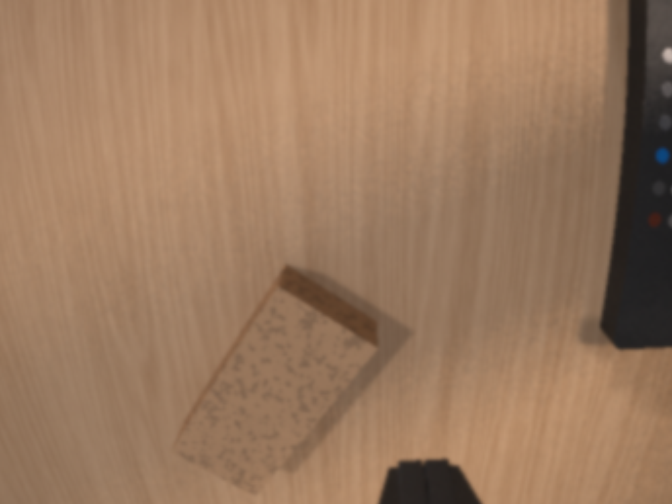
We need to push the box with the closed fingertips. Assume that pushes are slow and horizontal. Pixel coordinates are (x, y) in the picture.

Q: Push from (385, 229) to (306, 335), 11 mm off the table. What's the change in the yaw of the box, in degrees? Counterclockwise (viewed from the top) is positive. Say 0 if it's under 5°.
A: 0
